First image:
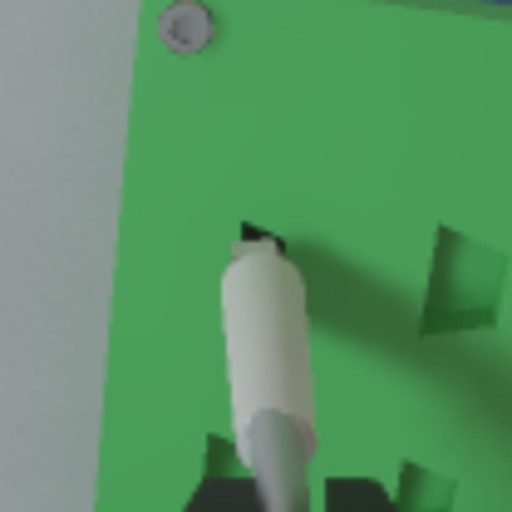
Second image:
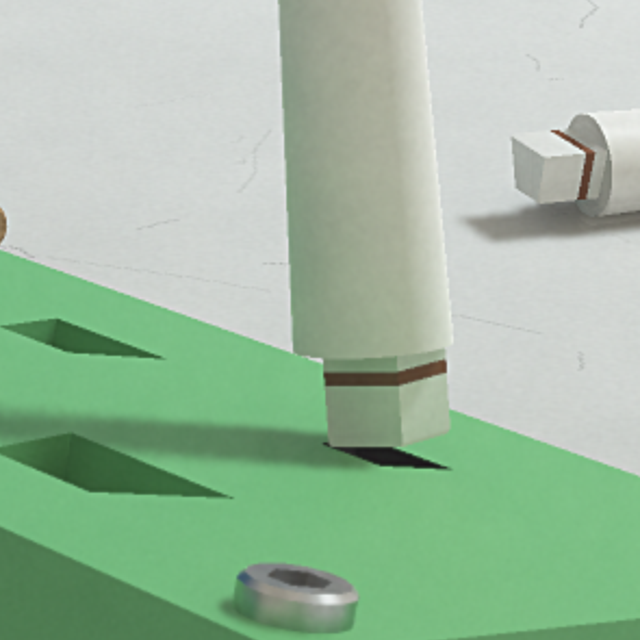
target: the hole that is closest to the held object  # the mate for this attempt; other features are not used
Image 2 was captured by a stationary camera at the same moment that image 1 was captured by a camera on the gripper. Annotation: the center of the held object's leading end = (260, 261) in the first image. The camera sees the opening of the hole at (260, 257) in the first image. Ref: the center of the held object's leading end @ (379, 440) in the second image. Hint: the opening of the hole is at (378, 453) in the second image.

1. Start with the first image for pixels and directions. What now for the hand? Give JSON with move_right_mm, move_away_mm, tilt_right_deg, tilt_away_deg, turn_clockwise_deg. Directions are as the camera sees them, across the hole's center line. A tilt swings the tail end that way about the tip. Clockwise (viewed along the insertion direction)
{"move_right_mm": 0.0, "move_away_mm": -0.1, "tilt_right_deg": -9, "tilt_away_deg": -11, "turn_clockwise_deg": 23}
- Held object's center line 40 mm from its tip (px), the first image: (281, 493)
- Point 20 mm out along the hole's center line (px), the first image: (246, 327)
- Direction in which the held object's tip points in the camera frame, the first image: [-0.07, -0.56, 0.83]
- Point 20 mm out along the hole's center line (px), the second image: (434, 143)
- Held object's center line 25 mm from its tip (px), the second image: (352, 44)
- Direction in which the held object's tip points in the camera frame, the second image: [0.07, 0.98, 0.17]
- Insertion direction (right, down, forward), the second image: [-0.16, 0.97, 0.20]
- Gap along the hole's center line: 1 mm
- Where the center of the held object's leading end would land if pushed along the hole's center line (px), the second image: (377, 452)
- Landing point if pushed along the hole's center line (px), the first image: (260, 258)
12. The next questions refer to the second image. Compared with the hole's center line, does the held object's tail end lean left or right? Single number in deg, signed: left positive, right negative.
14
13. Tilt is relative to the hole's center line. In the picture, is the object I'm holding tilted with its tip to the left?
No
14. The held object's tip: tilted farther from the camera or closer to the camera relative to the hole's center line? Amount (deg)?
Closer, 1°
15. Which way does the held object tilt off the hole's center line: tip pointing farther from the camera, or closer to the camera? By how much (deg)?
Closer, 1°
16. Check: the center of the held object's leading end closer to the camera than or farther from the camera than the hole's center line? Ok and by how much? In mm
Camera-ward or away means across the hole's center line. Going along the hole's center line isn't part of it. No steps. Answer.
0 mm
